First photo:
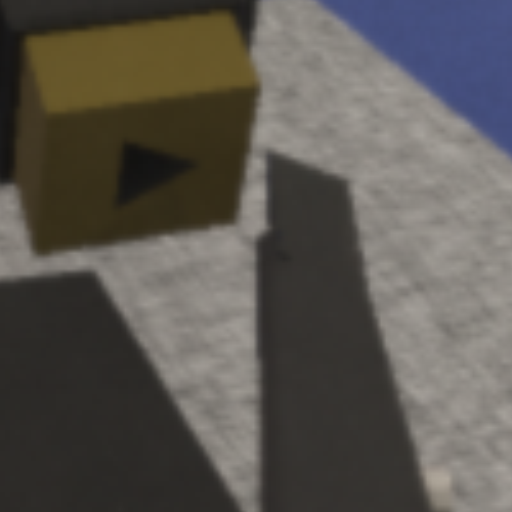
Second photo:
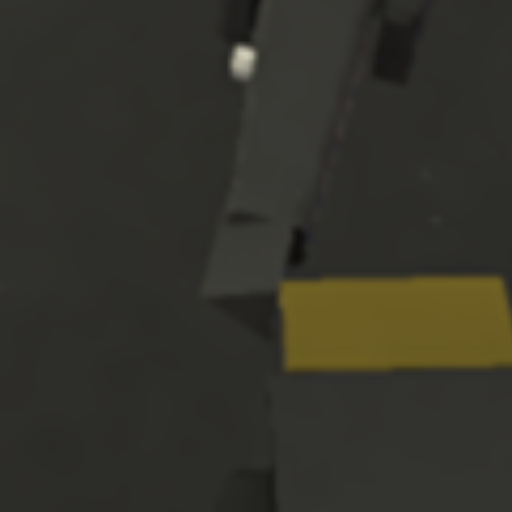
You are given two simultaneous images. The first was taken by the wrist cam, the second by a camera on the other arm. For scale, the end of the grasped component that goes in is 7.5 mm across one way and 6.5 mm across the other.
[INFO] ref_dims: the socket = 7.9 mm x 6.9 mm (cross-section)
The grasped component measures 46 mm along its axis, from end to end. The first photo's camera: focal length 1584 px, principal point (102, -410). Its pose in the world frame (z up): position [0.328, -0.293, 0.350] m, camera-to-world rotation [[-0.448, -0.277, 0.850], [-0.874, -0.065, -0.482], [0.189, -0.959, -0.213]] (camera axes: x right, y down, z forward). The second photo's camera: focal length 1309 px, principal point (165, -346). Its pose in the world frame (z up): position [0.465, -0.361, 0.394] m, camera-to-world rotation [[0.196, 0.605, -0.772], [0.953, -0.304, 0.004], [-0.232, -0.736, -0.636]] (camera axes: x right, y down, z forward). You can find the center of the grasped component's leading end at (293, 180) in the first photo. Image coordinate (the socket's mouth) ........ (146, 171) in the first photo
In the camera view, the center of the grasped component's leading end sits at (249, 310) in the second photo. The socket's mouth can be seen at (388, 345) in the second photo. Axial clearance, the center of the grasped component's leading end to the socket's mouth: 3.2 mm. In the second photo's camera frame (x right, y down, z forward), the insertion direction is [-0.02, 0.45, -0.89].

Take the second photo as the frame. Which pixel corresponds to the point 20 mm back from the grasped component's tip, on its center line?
(291, 125)

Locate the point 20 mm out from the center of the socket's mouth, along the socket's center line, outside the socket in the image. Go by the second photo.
(360, 151)

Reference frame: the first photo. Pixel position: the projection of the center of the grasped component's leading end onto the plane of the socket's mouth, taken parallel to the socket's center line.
(279, 149)

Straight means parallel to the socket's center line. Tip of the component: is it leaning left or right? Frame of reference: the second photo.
Left.

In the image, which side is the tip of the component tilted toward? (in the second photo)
Left

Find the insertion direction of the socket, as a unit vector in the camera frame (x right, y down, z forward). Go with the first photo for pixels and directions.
[-0.25, -0.48, 0.84]

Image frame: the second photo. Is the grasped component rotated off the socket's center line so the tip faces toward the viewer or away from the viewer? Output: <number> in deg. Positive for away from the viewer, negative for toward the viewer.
1

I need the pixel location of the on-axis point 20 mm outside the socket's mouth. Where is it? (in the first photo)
(225, 401)

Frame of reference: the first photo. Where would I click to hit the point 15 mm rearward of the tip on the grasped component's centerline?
(318, 346)

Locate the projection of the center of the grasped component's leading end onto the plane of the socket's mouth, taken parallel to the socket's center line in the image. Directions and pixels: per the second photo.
(251, 346)

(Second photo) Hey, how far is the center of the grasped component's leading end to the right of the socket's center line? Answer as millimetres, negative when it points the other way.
-11.2
